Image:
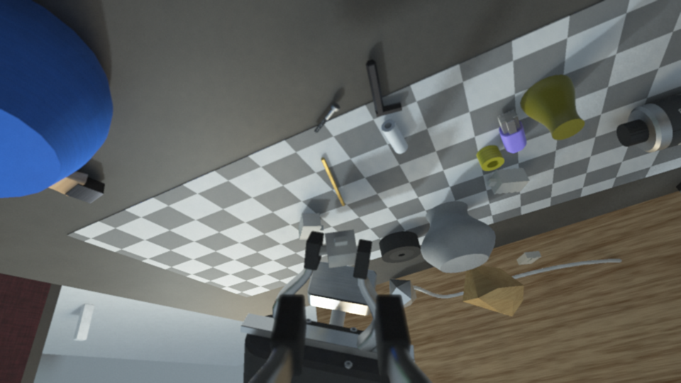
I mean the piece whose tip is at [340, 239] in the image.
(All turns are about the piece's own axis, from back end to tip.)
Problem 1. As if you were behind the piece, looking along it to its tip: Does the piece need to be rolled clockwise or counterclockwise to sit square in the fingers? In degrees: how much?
counterclockwise, 18.2°
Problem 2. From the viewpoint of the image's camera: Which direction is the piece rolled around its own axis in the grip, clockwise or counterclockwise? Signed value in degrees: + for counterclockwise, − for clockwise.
+18.2
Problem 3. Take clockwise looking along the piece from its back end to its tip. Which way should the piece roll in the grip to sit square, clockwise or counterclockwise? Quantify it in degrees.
counterclockwise, 18.2°
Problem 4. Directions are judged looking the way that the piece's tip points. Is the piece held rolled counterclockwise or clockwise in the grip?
clockwise
